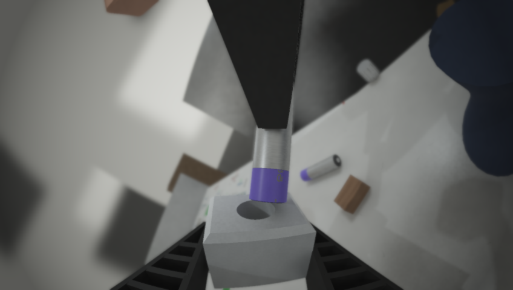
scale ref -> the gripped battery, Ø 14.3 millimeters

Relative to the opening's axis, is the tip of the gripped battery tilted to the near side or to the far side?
near side
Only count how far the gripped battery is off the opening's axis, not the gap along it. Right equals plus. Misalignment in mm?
4.6 mm
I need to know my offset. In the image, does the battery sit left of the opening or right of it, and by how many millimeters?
Right of it, 4.6 mm
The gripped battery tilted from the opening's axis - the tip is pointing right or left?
left
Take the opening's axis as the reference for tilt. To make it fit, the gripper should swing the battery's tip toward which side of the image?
Right
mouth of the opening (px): (255, 209)
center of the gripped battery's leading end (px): (267, 201)
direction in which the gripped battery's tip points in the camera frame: [-0.10, 0.97, -0.20]
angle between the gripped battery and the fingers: 37°
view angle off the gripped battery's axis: 85°
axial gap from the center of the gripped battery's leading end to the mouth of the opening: 3.8 mm
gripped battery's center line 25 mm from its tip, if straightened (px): (267, 135)
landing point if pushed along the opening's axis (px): (267, 209)
